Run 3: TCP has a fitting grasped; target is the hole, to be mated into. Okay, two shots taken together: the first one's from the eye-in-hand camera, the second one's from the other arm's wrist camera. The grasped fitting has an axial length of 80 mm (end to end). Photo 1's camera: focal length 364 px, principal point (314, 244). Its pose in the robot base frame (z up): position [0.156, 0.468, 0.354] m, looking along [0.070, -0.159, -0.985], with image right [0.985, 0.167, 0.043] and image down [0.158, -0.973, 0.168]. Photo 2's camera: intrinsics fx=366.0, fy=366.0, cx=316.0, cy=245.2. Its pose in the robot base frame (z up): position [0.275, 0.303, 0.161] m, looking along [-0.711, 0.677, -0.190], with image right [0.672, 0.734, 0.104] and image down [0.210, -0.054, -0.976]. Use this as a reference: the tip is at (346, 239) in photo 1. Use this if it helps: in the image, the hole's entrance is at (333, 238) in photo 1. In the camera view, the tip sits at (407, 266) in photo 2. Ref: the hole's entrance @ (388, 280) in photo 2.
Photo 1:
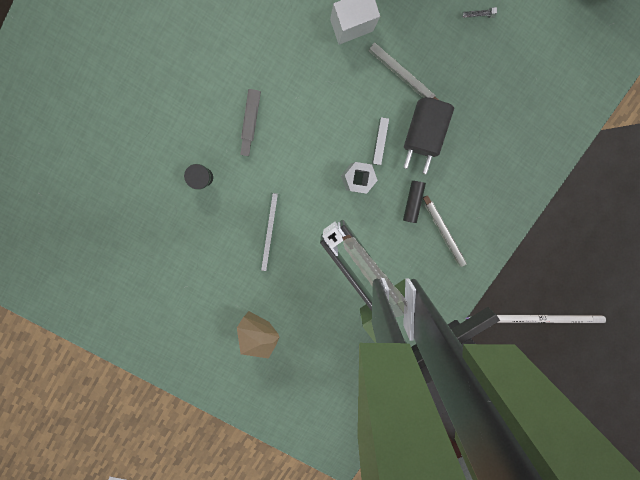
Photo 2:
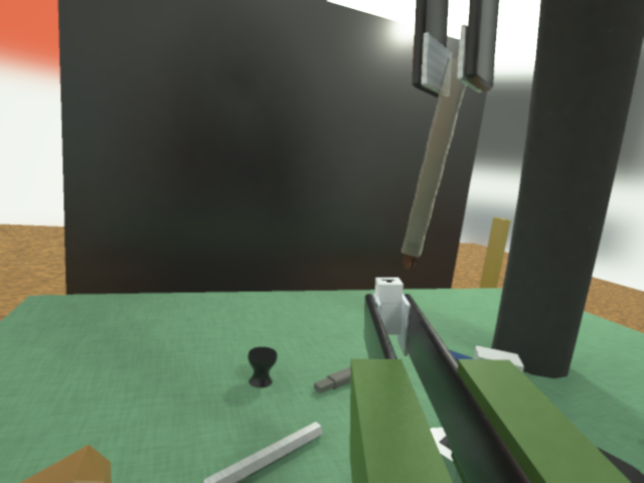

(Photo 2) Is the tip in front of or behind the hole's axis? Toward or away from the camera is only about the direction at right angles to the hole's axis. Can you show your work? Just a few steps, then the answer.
Photo 2: tip at (407, 266), hole at (388, 280)
Photo 1: tip at (346, 239), hole at (333, 238)
Let g be the gap along the axis, d the offset away from photo 2's camera, and s the offset to the right in photo 2
s ≈ 7.8 mm
In photo 2 it looks 6.6 mm out along the axis: 0.96 g + 0.28 d - 0.01 s = 6.6
In photo 1 it looks 0.7 mm out along the axis: 0.22 g - 0.9 d - 0.39 s = 0.7
Solving: g = 7.6 mm, d = -2.3 mm
So: In front
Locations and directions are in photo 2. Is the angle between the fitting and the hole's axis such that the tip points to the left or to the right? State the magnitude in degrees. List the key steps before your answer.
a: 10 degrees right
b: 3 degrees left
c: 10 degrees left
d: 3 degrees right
Tip at (407, 266)
50 mm back along its center line: (436, 150)
If it were straight, that would be at (412, 146)
The difference has a component of 22.4 px to the right
At about 2.7 px/mm, that's 22.4 / 2.7 = 8.3 mm
Its rear end leans asin(8.3 / 50) = 10° that way, so its tip points to the left
So: c
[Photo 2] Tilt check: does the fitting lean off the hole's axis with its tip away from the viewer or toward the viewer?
Away
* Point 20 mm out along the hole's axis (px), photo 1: (333, 245)
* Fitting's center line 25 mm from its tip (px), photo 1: (359, 255)
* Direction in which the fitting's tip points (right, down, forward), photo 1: [-0.22, -0.40, 0.89]
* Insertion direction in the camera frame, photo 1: [0.05, -0.23, 0.97]
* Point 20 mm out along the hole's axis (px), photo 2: (390, 236)
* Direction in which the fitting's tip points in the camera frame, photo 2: [-0.09, 0.87, 0.48]
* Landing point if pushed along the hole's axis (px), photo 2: (406, 283)
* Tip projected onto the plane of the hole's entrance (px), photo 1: (345, 236)
